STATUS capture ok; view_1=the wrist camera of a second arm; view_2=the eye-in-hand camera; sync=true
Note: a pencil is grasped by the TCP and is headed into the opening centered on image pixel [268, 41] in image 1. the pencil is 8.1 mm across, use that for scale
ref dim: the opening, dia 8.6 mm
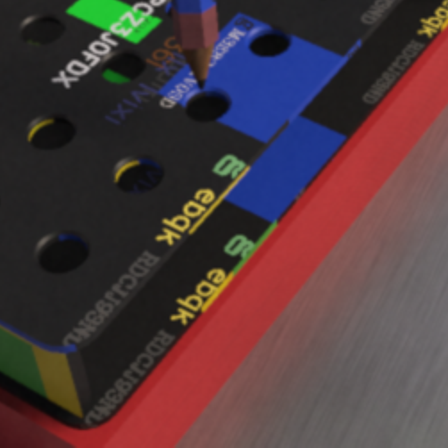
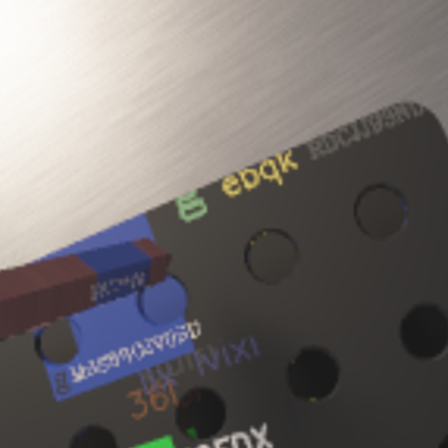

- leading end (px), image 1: (201, 88)
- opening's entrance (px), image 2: (58, 341)
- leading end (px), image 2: (169, 256)
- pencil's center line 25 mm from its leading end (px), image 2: (108, 274)
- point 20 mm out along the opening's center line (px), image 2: (17, 337)
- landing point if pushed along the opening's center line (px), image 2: (182, 265)
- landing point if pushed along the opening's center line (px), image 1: (207, 130)
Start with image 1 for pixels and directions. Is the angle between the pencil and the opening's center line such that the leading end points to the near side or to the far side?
near side
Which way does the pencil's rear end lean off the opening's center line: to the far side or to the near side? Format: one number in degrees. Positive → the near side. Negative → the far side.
-15
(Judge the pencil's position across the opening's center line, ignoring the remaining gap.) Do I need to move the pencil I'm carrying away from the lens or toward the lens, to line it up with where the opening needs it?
I need to move it away from the lens.
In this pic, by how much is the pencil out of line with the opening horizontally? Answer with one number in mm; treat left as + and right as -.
+14.0 mm
